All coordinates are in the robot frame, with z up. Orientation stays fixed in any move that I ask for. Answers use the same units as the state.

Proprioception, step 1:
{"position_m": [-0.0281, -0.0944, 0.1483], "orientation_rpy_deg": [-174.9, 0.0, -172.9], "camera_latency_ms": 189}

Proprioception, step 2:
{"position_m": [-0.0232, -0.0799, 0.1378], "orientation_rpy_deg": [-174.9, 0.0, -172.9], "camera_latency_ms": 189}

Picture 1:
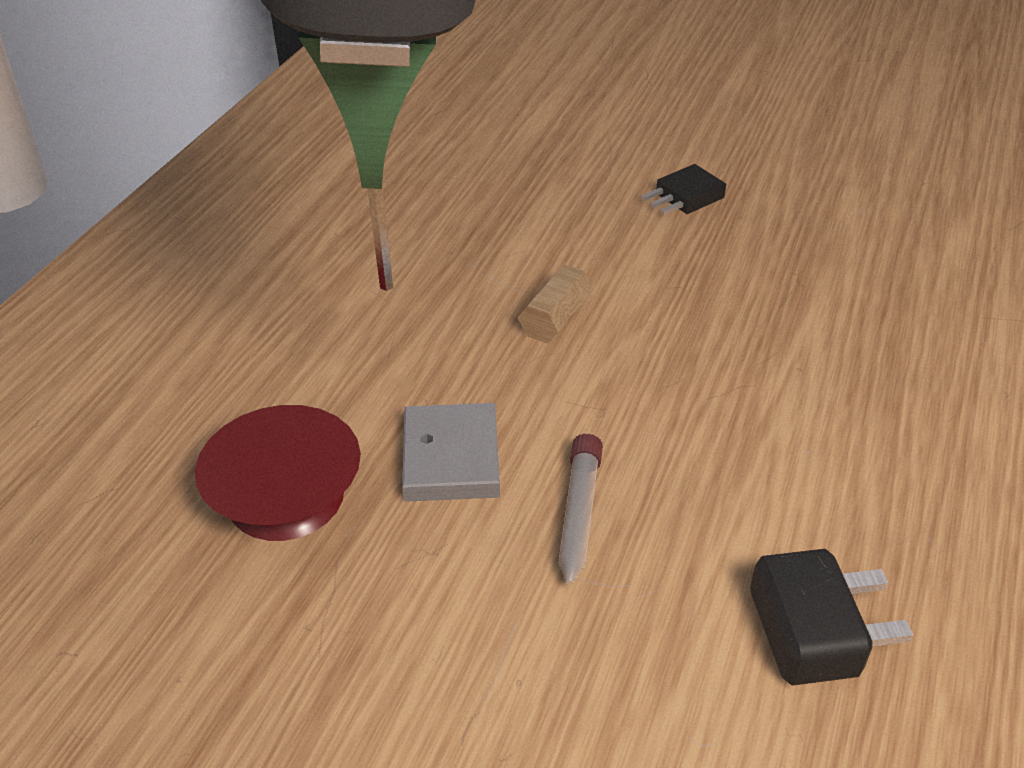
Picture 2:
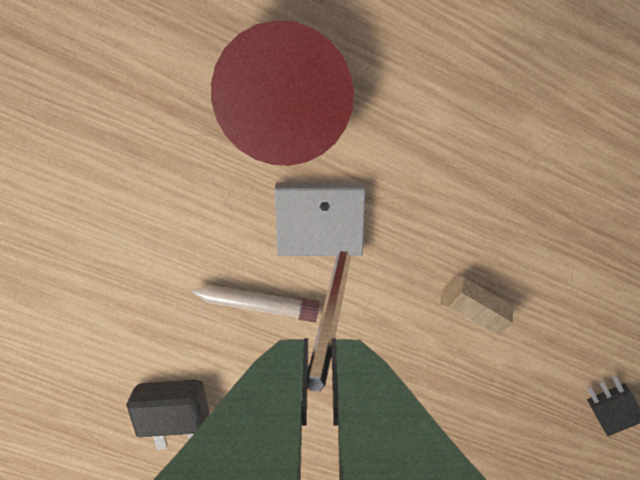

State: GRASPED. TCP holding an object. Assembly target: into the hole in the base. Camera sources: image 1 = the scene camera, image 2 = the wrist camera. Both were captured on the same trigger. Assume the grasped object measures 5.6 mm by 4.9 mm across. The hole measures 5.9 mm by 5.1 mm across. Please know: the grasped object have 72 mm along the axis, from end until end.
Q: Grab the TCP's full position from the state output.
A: [-0.0232, -0.0799, 0.1378]
